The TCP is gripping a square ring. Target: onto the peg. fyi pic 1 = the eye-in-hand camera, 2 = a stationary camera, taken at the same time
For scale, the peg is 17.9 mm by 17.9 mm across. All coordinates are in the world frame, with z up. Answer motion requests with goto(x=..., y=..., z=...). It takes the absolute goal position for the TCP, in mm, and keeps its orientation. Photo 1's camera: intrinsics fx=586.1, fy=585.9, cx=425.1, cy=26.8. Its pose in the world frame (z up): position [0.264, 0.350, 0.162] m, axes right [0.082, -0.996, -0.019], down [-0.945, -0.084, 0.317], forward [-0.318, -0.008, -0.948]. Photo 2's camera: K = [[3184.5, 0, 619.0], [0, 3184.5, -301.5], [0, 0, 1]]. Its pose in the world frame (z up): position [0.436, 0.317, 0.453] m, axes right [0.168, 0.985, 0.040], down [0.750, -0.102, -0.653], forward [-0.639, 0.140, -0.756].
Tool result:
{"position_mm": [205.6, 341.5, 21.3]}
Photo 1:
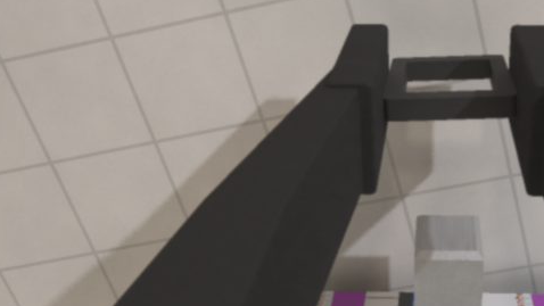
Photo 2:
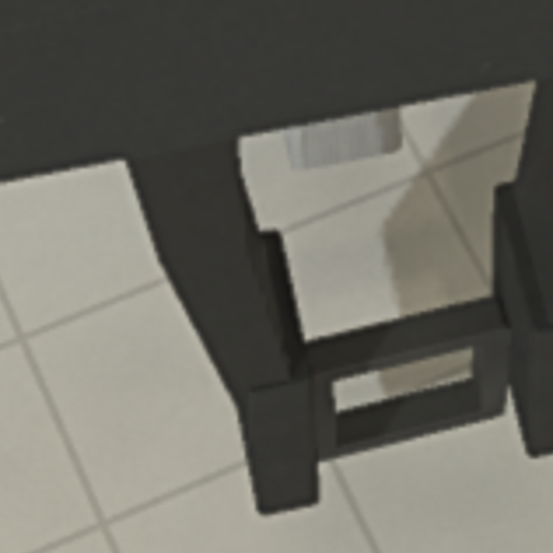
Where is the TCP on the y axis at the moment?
341.5
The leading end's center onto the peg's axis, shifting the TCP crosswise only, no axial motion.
goto(x=205.6, y=341.4, z=24.4)
